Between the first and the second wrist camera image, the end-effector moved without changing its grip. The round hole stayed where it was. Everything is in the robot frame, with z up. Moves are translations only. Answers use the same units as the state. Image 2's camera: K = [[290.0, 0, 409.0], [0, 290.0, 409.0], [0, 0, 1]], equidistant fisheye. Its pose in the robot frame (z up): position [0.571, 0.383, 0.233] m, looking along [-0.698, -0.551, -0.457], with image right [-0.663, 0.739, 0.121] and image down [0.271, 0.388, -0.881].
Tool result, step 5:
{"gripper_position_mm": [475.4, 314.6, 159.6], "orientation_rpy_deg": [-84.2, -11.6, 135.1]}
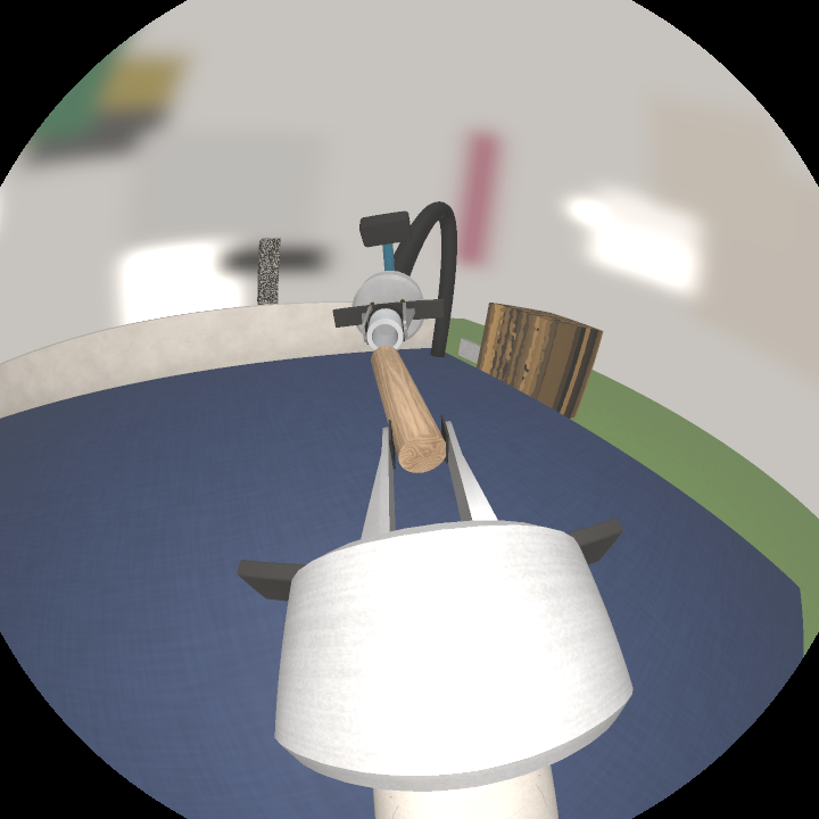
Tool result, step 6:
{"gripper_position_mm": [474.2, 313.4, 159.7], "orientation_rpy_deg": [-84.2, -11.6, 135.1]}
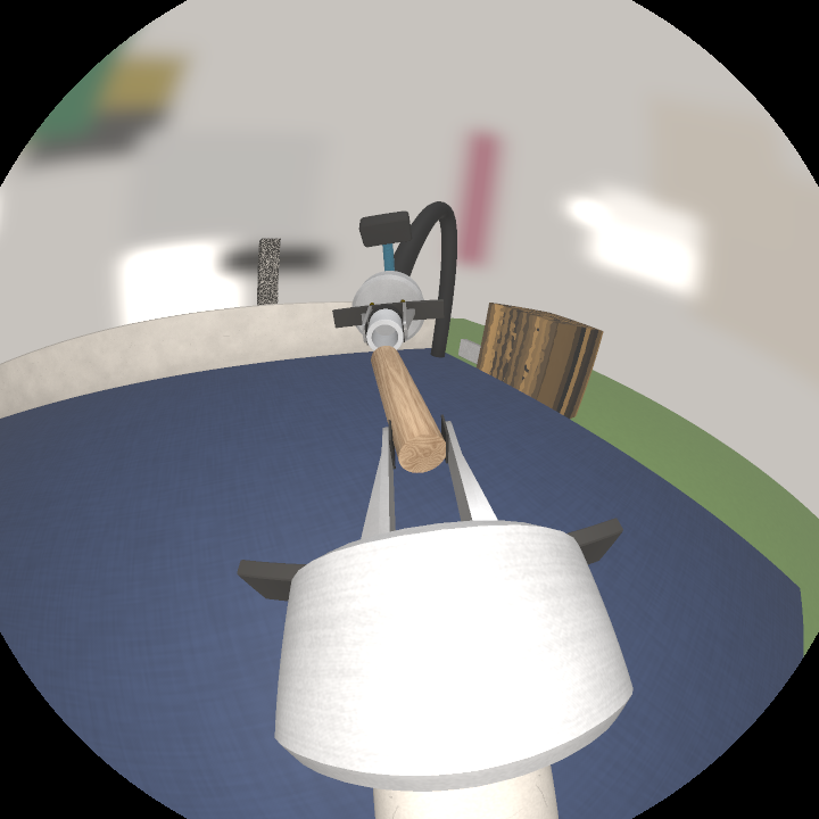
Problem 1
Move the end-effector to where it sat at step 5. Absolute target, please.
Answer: [475.4, 314.6, 159.6]

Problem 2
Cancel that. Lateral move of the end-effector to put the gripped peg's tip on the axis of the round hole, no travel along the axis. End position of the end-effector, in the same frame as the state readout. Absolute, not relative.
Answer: [475.8, 313.0, 167.5]

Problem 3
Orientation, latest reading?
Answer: [-84.2, -11.6, 135.1]
